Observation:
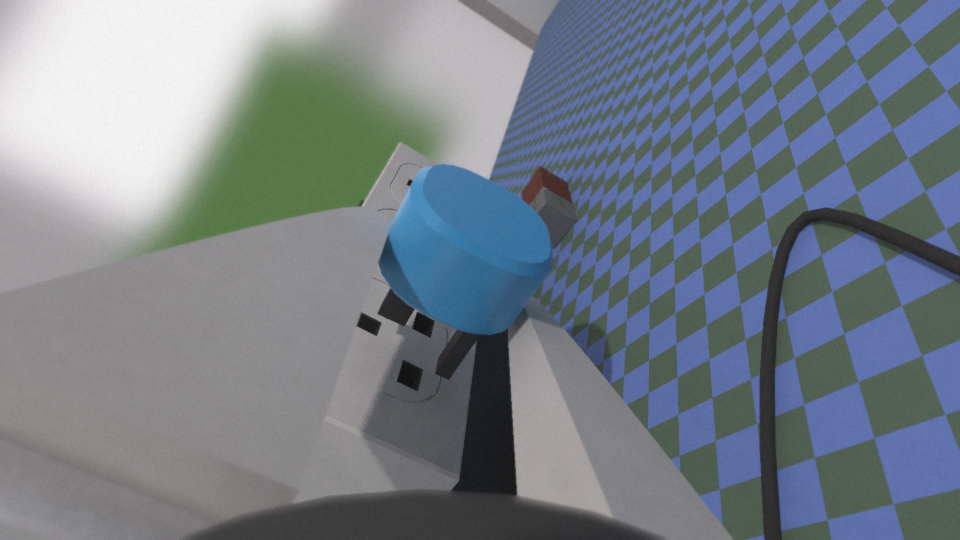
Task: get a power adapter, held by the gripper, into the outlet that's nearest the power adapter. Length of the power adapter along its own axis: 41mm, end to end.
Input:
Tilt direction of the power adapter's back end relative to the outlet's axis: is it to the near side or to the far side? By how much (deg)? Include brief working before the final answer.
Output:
Leading end at (416, 328)
30 mm back along its center line: (467, 245)
If it were straight, that would be at (472, 248)
The difference has a component of 0.1 px to the near side
At about 1.88 px/mm, that's 0.1 / 1.88 = 0.1 mm
Its back end leans asin(0.1 / 30) = 0° that way
=> 0°

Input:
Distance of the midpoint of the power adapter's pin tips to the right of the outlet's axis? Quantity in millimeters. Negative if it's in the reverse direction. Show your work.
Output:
Leading end at (416, 328), outlet at (387, 333)
Gap along the axis ≈ 6.5 mm
Pushed straight in, it lands at (406, 344)
Its miss has a component of 21.7 px right
Scale that way ≈ 3.61 px/mm
Offset = 21.7 / 3.61 = 6.0 mm
=> 6.0

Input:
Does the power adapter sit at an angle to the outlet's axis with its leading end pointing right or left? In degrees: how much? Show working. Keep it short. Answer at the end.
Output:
Leading end at (416, 328)
30 mm back along its center line: (467, 245)
If it were straight, that would be at (472, 248)
The difference has a component of 5.6 px left
At about 4.06 px/mm, that's 5.6 / 4.06 = 1.4 mm
Its back end leans asin(1.4 / 30) = 3° that way, so its leading end points right
=> 3° right

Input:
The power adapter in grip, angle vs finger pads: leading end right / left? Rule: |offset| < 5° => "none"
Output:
none

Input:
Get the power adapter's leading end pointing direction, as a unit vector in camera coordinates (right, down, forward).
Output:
[-0.47, 0.73, 0.49]

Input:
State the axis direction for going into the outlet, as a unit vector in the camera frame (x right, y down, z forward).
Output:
[-0.51, 0.71, 0.48]
